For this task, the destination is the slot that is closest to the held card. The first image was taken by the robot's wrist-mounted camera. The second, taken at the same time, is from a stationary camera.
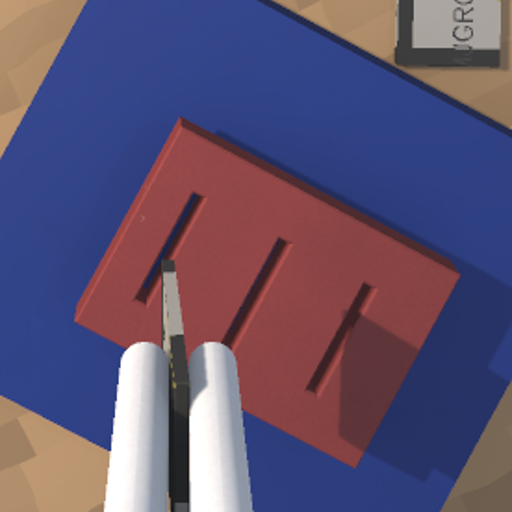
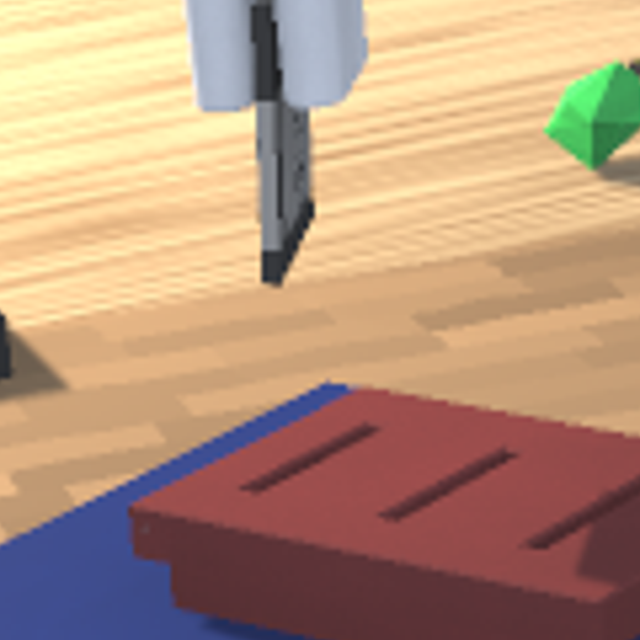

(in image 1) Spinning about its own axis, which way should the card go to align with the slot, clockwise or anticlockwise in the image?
It should go clockwise.

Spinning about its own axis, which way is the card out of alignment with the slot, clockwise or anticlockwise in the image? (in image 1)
It's out anticlockwise.

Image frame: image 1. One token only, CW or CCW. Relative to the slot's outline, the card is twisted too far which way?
CCW

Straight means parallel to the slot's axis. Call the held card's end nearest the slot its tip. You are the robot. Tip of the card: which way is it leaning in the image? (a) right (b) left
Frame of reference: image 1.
b

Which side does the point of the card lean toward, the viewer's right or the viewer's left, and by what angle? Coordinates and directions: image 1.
The viewer's left, 2°

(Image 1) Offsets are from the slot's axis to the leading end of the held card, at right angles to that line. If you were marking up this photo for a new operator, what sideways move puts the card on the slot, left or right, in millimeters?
Right, 0.9 mm

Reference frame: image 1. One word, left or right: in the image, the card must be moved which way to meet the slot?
right

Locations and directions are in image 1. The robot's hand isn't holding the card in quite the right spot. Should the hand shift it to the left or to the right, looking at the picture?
It should shift it to the right.

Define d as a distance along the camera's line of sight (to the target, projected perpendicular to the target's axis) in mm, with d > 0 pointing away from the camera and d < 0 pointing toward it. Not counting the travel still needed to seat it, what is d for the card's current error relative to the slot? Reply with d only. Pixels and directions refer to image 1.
1.2

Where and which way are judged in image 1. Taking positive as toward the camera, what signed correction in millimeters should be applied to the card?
+1.2 mm
